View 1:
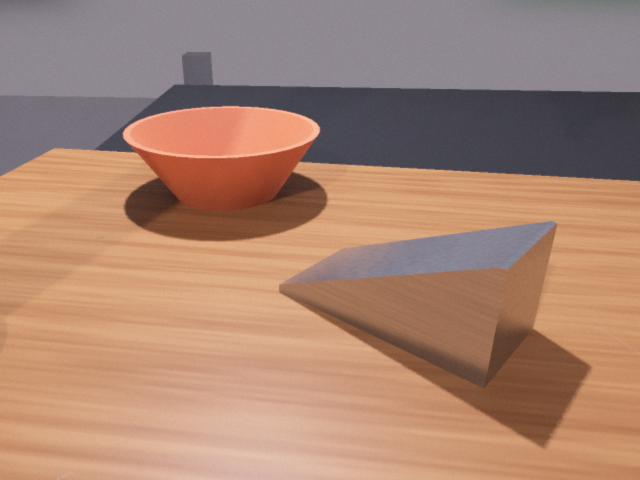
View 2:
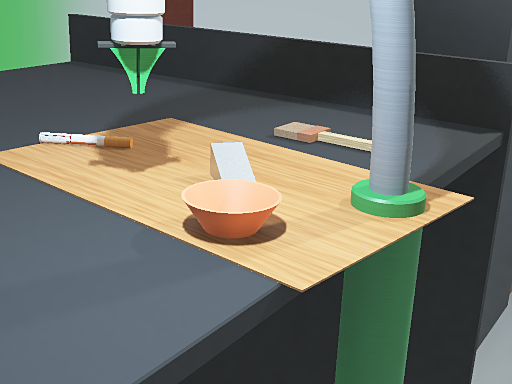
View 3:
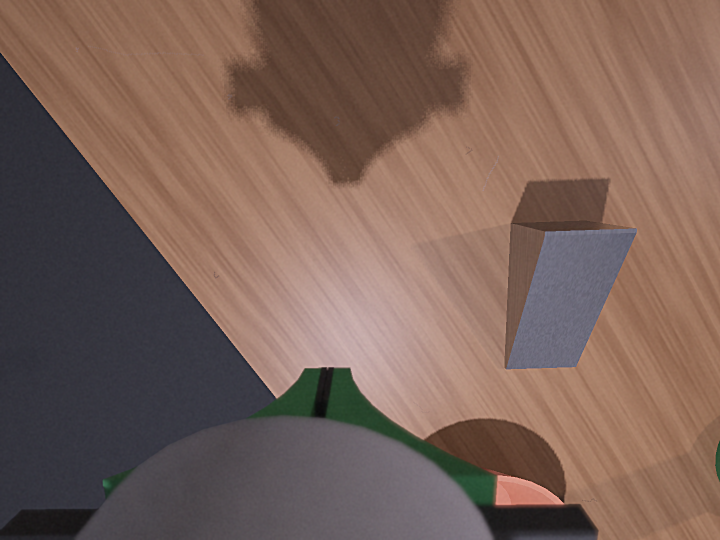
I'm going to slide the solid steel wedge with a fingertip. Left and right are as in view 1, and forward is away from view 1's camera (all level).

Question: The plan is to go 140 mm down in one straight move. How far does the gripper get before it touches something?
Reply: About 119 mm
